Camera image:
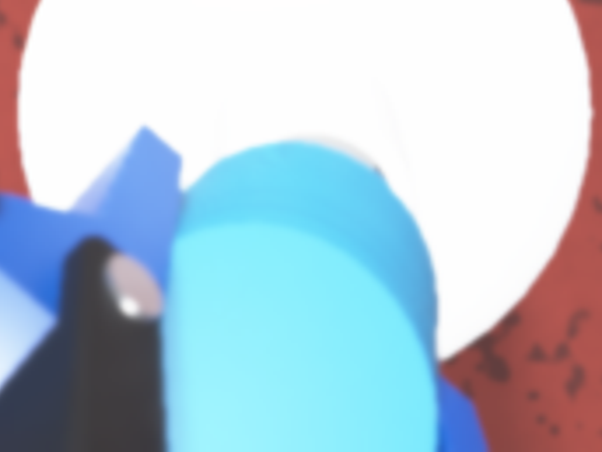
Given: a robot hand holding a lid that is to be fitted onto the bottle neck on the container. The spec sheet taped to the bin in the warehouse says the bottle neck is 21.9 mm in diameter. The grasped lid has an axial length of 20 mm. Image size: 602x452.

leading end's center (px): [294, 288]
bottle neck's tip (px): [311, 217]
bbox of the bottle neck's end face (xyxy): [209, 116, 413, 317]
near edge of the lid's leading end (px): [288, 138]
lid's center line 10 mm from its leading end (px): [278, 342]
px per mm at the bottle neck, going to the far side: 9.6
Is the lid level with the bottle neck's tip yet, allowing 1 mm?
no
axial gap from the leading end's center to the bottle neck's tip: 13 mm
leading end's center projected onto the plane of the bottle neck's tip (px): [291, 216]
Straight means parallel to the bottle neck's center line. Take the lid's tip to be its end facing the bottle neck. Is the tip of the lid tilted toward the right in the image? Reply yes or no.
yes
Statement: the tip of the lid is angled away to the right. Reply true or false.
true
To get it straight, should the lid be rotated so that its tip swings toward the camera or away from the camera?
Toward the camera
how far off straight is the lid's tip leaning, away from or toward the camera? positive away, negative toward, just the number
+7°
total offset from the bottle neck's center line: 2 mm
